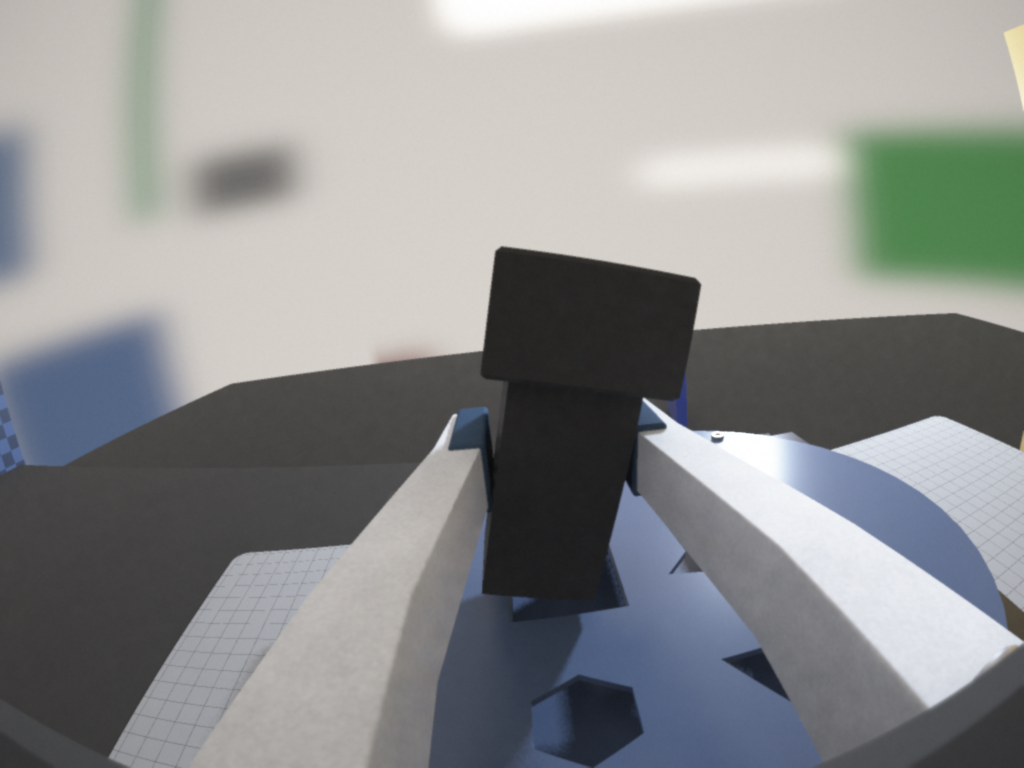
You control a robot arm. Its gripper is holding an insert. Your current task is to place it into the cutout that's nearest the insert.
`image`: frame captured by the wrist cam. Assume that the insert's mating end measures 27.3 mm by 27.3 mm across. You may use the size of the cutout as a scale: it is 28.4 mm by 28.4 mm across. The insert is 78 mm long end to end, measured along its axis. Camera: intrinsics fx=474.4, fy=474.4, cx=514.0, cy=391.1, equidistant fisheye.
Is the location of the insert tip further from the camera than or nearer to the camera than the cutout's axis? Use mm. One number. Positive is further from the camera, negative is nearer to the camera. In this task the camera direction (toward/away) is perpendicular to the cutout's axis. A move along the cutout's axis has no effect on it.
-1
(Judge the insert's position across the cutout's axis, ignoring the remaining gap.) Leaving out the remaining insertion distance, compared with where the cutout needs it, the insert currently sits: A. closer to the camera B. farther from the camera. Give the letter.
A
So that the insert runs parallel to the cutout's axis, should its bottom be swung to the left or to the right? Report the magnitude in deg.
15° right
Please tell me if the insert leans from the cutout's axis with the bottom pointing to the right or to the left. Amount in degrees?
15° left
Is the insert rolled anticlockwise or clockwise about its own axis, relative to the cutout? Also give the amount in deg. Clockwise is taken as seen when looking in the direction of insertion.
1° anticlockwise
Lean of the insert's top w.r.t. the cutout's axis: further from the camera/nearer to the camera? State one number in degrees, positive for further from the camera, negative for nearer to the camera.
0
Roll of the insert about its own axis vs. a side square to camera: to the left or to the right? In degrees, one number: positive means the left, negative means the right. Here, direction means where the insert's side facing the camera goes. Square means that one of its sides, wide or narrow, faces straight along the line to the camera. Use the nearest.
-10
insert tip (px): (534, 567)
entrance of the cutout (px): (563, 578)
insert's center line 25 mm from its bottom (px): (549, 485)
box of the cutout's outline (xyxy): [511, 542, 625, 620]
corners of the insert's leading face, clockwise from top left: (487, 537), (574, 544), (588, 600), (485, 594)
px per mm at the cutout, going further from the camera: 2.2
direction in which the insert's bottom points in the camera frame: [-0.13, 0.96, 0.27]
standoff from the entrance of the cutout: 6 mm
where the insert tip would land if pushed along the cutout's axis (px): (536, 584)
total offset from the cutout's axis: 7 mm
